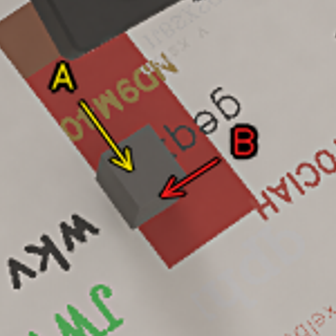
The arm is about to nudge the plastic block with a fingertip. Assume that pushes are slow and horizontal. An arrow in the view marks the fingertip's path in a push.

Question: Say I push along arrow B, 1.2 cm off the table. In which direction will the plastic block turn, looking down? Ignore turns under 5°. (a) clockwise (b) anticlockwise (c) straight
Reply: a
